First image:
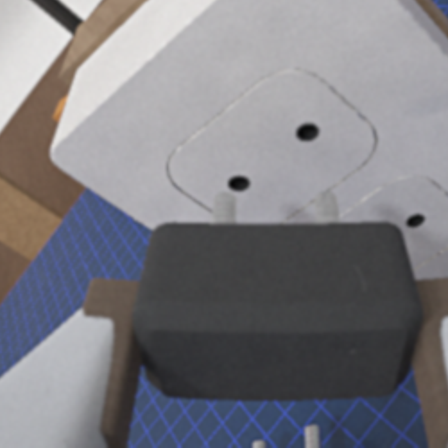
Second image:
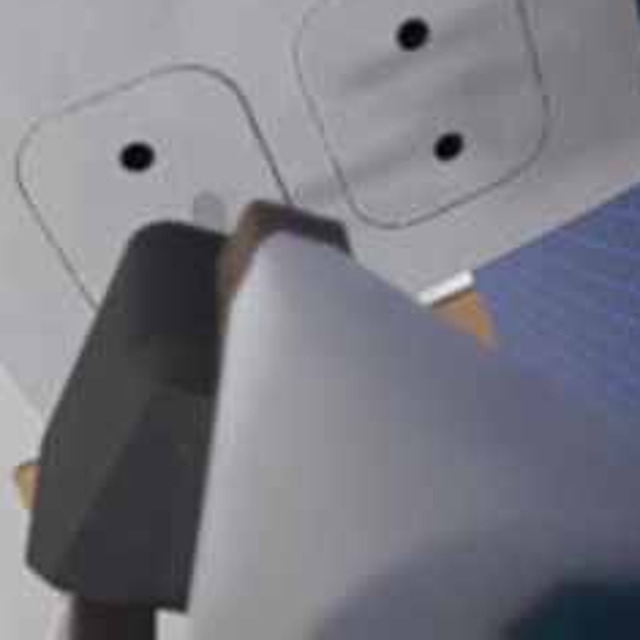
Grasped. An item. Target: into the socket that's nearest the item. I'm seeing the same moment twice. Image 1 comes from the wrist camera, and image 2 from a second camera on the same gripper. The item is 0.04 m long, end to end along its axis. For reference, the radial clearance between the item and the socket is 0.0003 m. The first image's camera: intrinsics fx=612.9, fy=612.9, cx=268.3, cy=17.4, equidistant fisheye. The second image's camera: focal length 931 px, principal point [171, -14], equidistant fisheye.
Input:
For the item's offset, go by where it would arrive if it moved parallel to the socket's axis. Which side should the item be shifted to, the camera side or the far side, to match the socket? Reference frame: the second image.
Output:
The camera side, 0.7 mm.

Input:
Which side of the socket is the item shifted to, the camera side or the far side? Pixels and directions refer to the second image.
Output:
The far side, 0.7 mm.

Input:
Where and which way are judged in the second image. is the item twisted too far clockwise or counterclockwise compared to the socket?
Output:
clockwise

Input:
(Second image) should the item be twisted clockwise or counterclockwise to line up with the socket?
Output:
counterclockwise

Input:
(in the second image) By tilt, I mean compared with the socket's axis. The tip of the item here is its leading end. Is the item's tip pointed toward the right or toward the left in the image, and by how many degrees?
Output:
Toward the right, 7°

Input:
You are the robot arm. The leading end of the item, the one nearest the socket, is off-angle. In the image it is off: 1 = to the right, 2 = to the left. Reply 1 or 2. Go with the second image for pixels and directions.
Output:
1

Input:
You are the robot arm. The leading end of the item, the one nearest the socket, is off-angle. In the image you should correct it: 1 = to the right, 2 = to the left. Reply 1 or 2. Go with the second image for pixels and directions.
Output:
2
